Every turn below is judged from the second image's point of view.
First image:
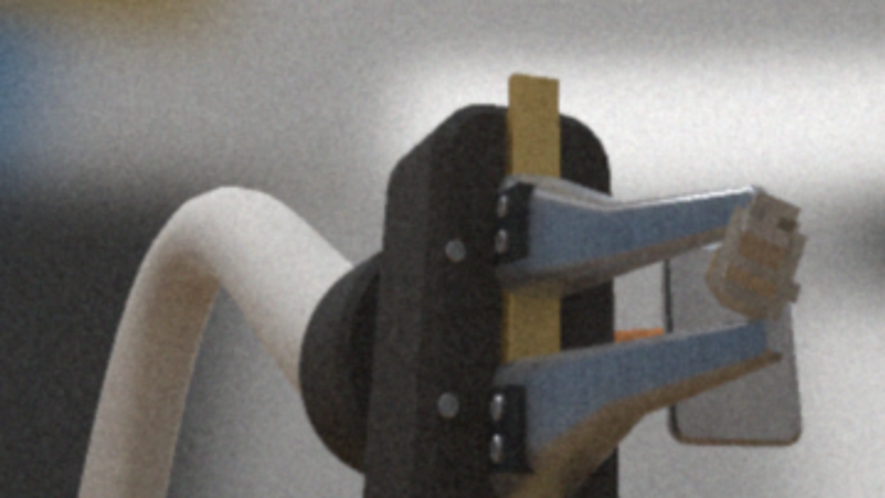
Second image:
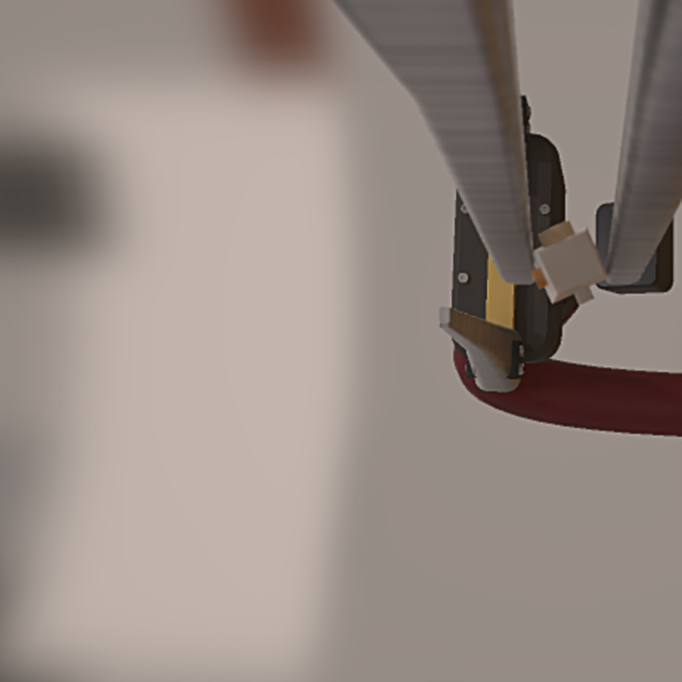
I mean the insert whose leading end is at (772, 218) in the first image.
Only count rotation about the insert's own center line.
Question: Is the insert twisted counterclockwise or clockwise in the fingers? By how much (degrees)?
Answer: 25° counterclockwise

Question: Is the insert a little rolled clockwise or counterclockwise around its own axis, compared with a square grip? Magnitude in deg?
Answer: 25° counterclockwise
